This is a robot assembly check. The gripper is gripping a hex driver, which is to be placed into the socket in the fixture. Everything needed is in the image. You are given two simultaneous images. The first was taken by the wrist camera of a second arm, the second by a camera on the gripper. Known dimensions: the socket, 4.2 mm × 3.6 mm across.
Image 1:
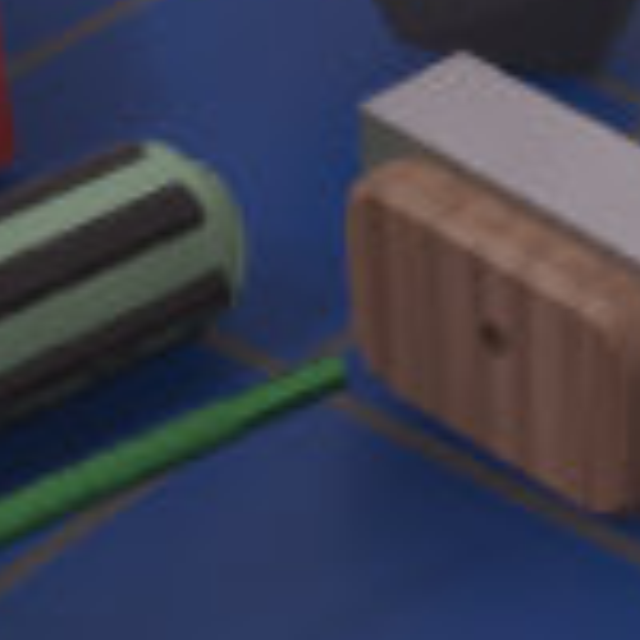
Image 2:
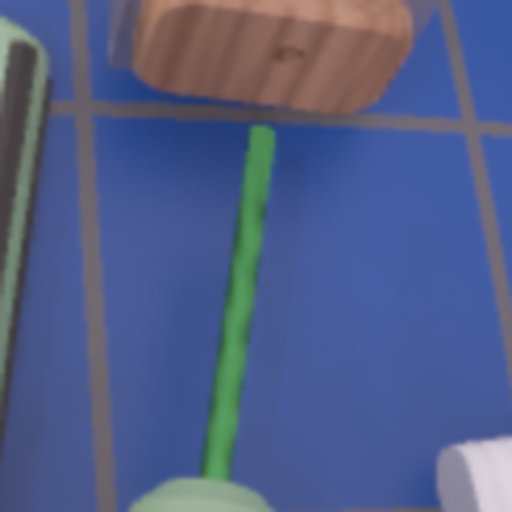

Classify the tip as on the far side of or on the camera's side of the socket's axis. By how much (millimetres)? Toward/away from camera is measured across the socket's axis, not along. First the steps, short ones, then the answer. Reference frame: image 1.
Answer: Image 1: tip at [338, 370], socket at [496, 343]
Image 2: tip at [262, 131], socket at [287, 55]
Let g be the gap along the axis, d the offset away from image 1's camera, and s the offset downward in image 1
s ≈ -4.7 mm
In image 1 it looks 11.9 mm out along the axis: 0.83 g + 0.56 d + 0.01 s = 11.9
In image 2 it looks -3.3 mm across the axis (right is positive): -0.87 d + 0.49 s = -3.3
Solving: g = 13.6 mm, d = 1.1 mm
Final answer: 1.1 mm to the far side

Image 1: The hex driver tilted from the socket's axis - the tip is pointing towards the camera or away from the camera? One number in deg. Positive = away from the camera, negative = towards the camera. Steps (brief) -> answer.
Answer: If it were straight, the hex driver would be seen about 59° from end-on
It's seen about 65° from end-on
Its rear end leans 65 - 59 = 6° away from the camera, so its tip points towards the camera
Final answer: -6

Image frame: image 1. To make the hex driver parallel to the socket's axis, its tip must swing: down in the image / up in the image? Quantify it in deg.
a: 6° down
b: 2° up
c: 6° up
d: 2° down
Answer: c

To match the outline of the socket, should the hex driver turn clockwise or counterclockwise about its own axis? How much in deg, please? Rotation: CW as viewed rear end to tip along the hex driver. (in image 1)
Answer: Unclear from this view: probably between 33° clockwise and 8° counterclockwise. A closer look or another angle would help.

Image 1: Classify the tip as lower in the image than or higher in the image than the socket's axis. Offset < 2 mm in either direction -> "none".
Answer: Higher

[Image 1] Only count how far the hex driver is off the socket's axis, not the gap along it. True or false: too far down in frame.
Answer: False
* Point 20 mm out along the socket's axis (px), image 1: [316, 454]
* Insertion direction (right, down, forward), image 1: [0.63, -0.48, 0.61]
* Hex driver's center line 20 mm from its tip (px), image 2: [242, 278]
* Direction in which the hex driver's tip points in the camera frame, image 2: [0.15, -0.92, 0.36]
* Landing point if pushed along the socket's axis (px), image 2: [260, 40]
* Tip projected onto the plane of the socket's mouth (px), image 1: [459, 298]

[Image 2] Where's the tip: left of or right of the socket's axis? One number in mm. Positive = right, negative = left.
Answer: -3.4

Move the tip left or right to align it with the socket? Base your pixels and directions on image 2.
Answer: Right
